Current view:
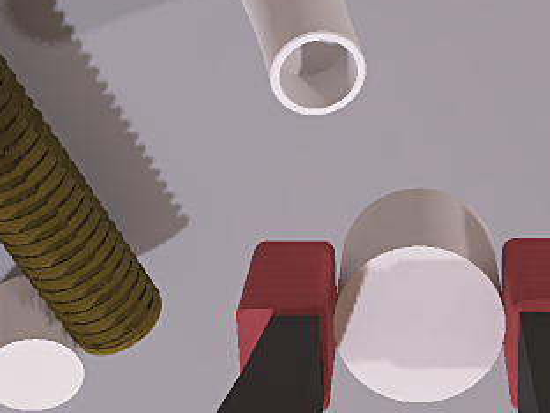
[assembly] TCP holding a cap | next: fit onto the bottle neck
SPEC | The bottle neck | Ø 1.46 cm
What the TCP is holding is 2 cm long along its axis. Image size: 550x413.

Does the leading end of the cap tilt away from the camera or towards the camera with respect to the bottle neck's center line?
Away
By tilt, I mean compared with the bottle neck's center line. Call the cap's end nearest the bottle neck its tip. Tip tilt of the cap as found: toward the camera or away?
As found, the tip is tilted 20.5° away from the camera.
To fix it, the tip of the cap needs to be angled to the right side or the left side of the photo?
It needs to be angled to the left side.
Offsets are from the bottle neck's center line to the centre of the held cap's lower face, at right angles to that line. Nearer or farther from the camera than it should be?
farther
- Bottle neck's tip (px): [318, 75]
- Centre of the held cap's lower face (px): [418, 260]
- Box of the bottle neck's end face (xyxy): [270, 32, 366, 115]
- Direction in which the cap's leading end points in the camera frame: [0.00, -0.39, 0.92]
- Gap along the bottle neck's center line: 43 mm
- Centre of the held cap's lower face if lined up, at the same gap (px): [376, 253]
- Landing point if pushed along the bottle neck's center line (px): [355, 83]
